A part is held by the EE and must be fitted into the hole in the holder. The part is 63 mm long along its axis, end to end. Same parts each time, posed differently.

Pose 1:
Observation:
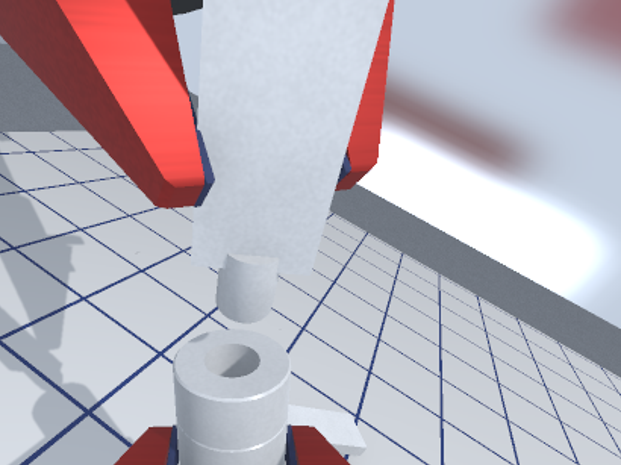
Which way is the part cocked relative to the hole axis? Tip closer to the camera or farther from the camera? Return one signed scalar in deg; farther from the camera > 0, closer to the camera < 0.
16
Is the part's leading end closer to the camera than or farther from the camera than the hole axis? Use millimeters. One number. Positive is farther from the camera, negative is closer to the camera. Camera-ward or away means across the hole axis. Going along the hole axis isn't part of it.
0
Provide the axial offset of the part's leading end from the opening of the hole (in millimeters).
12 mm

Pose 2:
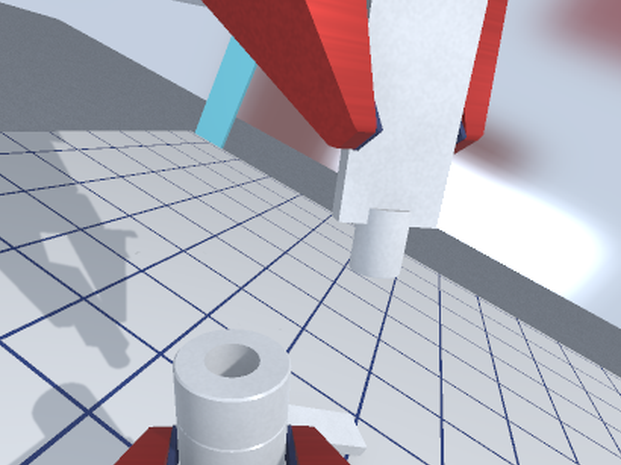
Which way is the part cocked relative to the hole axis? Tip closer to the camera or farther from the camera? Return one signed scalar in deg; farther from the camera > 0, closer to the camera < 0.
-6
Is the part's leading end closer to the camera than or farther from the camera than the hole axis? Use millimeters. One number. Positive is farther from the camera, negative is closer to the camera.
18
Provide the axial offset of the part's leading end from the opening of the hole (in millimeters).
13 mm

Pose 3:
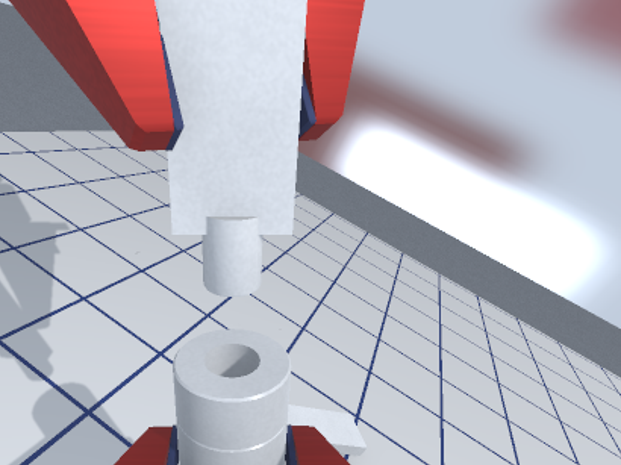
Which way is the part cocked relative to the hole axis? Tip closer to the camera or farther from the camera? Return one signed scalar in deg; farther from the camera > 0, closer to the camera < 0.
0
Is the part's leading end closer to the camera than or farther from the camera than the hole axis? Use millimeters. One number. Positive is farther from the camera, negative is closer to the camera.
0
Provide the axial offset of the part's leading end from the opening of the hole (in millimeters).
16 mm

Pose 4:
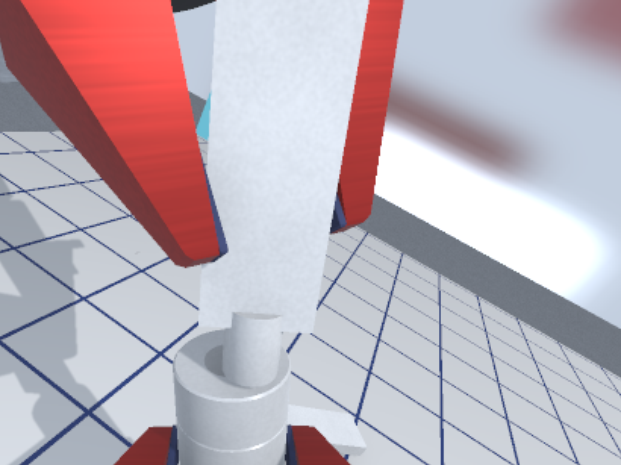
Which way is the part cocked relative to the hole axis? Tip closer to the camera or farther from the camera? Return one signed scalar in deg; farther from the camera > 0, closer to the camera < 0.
-3
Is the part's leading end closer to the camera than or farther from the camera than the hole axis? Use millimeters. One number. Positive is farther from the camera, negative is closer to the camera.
-4
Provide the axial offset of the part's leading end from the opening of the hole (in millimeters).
1 mm

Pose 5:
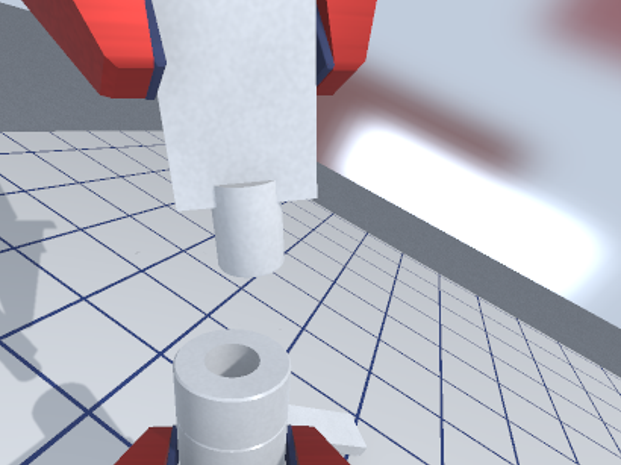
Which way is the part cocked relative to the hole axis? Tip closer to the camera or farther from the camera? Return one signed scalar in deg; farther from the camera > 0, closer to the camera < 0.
3
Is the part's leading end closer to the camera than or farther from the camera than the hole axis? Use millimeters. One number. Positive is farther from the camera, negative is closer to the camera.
-7
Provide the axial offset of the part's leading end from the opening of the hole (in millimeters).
23 mm
